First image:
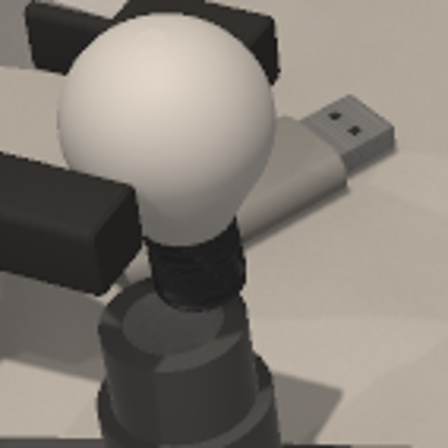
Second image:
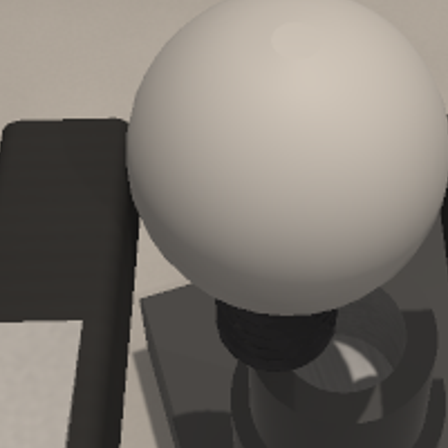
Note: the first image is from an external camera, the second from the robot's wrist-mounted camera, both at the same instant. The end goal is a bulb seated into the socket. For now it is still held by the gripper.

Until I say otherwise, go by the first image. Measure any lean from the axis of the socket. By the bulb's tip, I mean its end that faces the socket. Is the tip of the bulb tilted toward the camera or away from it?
away
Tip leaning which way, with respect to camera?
Away from the camera.
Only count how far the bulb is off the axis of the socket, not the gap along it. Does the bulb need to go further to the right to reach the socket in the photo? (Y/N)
N
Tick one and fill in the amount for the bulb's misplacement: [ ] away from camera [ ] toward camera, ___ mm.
Away from camera, 5 mm
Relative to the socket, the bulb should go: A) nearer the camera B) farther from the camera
A
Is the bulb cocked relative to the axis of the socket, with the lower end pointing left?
no
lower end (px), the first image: [201, 281]
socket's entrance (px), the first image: [173, 320]
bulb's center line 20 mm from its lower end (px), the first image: [177, 165]
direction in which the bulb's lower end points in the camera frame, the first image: [0.01, 0.74, 0.68]
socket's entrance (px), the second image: [341, 331]
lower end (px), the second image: [275, 317]
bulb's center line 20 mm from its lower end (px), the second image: [284, 198]
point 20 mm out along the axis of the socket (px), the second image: [349, 212]
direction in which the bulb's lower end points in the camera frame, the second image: [-0.05, 0.71, 0.70]
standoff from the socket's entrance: 1 mm
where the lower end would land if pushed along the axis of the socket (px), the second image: [275, 324]
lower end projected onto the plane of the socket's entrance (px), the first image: [203, 290]
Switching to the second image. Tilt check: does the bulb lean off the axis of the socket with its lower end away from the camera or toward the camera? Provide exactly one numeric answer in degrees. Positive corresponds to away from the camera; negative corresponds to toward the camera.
1
